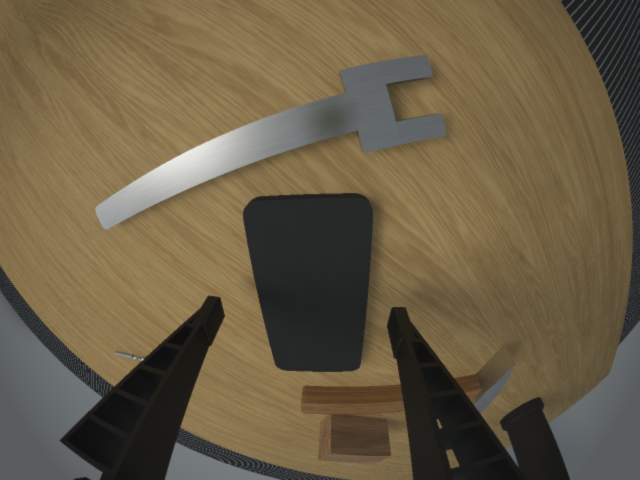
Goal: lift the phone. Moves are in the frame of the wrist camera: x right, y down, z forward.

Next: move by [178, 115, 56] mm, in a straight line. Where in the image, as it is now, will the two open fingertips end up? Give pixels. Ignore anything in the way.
[443, 397] and [514, 382]

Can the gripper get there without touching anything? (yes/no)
no

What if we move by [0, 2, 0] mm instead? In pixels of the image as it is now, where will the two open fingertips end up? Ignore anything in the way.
[223, 309] and [388, 319]

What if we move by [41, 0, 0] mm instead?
[291, 310] and [451, 311]

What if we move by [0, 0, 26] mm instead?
[236, 297] and [378, 305]

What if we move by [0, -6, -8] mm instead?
[218, 299] and [393, 310]

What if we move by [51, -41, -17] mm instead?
[307, 236] and [484, 245]
